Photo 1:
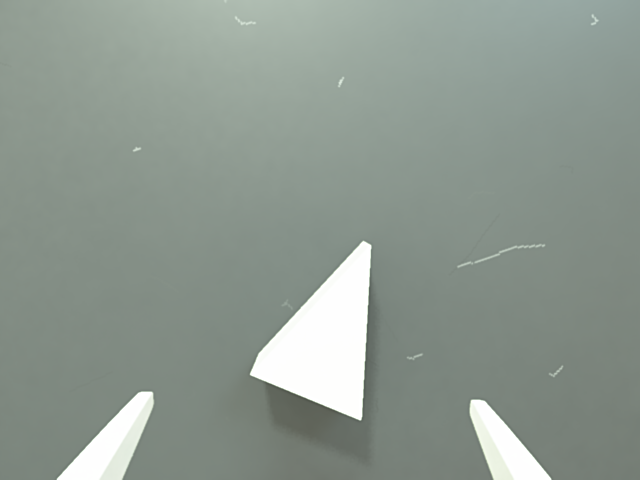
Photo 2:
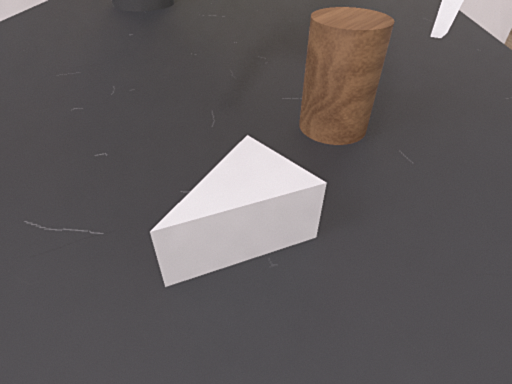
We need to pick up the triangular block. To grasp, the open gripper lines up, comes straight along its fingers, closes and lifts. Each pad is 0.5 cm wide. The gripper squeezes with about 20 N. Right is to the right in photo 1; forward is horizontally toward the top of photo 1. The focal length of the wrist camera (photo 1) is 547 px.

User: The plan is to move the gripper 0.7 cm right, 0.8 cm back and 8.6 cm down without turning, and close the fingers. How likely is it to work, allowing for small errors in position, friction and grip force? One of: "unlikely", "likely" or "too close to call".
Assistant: likely

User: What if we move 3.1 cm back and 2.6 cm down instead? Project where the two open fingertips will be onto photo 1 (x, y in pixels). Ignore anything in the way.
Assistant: (176, 457) and (449, 464)
